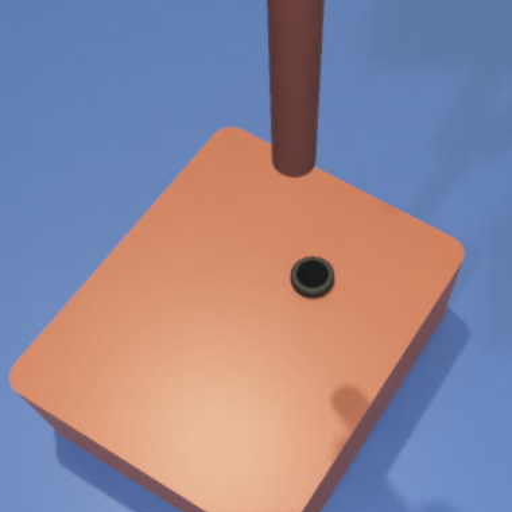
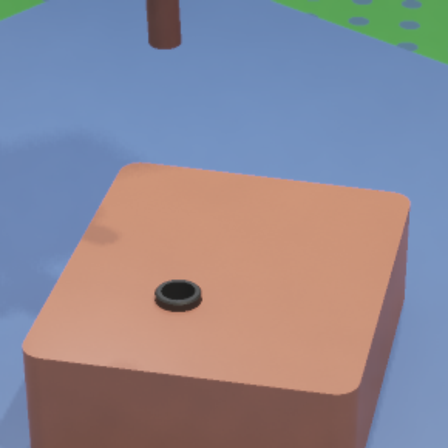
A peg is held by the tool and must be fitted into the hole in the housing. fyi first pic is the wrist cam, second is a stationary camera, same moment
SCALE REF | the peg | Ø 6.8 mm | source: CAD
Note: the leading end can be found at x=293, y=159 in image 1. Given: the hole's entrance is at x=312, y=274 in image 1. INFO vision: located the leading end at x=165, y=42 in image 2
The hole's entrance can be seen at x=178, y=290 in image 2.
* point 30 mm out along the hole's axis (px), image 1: x=311, y=188
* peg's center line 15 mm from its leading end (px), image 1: x=294, y=81
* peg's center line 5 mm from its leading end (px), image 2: x=163, y=20
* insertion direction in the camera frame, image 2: [-0.08, 0.82, 0.57]
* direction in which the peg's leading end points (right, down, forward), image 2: [-0.05, 0.81, 0.59]
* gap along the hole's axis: 53 mm
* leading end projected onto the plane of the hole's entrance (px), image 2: x=170, y=258
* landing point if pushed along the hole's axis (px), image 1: x=300, y=324
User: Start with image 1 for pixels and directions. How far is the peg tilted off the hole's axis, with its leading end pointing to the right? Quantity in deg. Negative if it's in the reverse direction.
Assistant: -2
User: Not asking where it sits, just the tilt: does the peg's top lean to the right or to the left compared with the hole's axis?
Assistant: right
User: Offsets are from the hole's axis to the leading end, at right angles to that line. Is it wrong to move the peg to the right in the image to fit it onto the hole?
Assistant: No
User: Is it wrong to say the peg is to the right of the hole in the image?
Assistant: Yes
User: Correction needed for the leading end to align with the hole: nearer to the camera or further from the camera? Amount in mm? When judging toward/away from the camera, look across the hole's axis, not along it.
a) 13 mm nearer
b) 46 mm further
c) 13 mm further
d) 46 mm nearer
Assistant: c
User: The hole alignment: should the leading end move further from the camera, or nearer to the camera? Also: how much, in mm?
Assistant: 13 mm further
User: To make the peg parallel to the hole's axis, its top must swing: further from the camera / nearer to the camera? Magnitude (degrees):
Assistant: 0°
